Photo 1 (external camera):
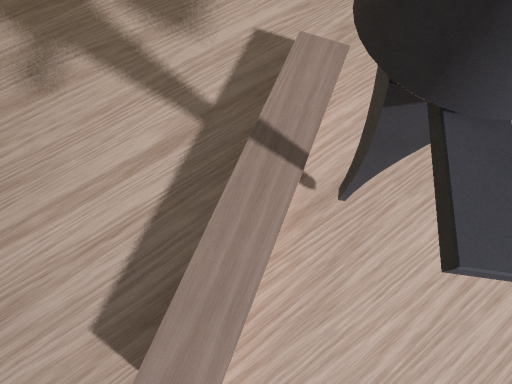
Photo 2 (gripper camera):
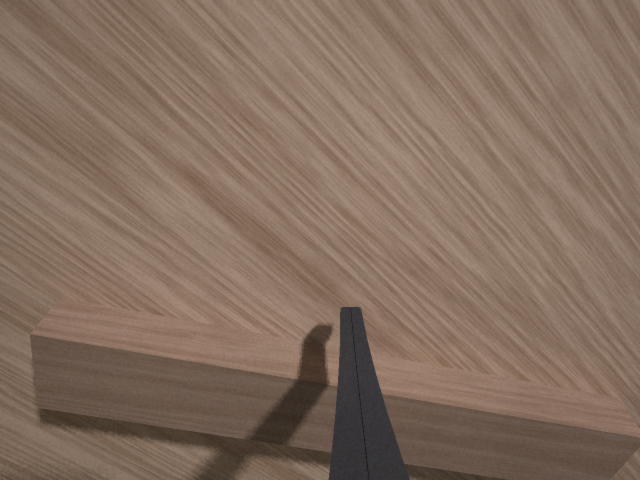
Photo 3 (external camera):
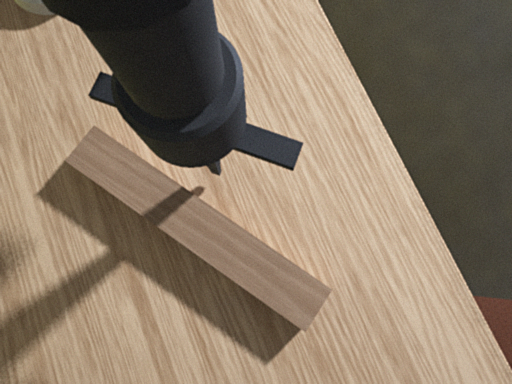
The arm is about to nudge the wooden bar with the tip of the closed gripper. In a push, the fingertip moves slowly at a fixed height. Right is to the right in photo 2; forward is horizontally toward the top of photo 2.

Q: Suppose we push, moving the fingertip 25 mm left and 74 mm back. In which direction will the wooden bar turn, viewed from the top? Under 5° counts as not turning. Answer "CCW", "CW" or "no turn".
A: CCW
